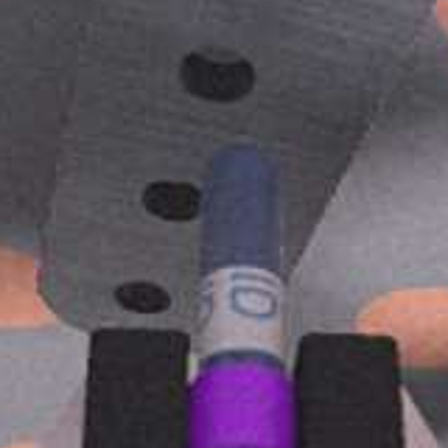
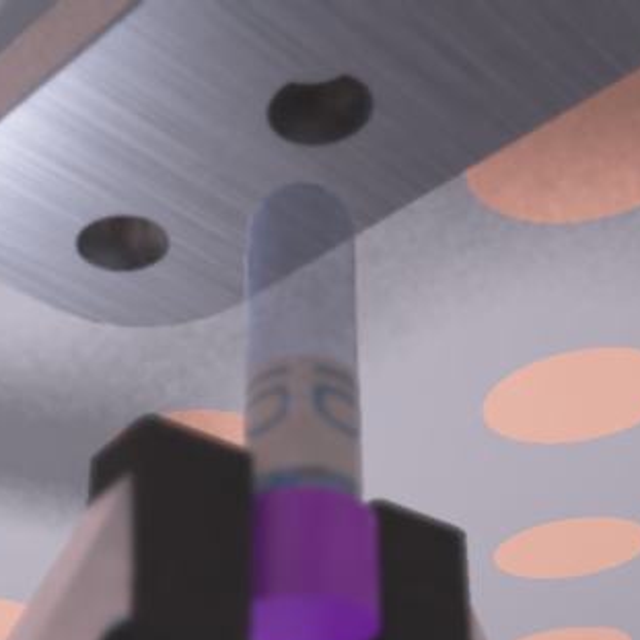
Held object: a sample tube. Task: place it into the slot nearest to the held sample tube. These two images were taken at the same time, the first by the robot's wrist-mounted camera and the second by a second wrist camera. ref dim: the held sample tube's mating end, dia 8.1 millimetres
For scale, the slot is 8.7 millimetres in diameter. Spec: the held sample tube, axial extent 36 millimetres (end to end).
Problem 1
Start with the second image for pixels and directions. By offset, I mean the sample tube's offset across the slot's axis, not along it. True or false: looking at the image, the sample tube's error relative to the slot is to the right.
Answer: False
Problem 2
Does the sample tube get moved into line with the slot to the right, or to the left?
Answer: right
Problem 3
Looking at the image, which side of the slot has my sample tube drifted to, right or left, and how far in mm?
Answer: Left, 2 mm
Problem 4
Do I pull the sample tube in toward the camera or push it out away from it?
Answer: Push it out away from the camera, 3 mm.
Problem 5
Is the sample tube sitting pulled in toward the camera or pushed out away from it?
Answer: Pulled in toward the camera, 3 mm.
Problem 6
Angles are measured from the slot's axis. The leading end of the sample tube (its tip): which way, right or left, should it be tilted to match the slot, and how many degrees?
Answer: Left, 3°
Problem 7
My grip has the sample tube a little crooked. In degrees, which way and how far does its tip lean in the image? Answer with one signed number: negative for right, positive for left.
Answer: -3°
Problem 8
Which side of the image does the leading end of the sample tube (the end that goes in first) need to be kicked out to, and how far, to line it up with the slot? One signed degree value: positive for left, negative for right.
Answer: 3°
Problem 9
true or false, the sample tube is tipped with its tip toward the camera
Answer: false
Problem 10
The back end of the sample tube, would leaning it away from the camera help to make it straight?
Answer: Yes
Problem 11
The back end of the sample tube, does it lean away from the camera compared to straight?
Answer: No
